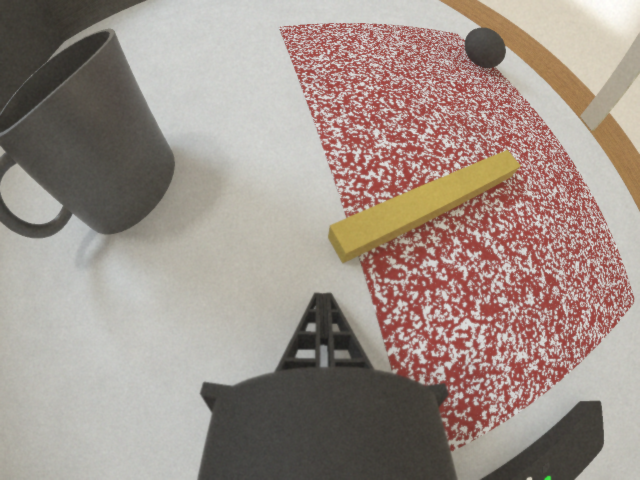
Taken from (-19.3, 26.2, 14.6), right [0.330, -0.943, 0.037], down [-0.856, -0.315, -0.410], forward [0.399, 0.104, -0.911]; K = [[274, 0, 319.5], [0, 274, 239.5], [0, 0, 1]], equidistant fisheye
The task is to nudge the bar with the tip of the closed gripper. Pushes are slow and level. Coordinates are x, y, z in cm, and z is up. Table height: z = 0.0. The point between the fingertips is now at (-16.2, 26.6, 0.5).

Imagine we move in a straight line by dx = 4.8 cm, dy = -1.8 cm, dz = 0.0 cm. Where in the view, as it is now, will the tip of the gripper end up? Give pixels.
(379, 229)

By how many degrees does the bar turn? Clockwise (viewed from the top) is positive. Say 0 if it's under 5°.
6

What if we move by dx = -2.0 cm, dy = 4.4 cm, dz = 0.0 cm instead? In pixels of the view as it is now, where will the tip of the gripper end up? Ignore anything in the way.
(232, 302)

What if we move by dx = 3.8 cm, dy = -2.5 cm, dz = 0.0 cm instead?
(386, 248)

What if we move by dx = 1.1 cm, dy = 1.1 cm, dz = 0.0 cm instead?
(309, 270)
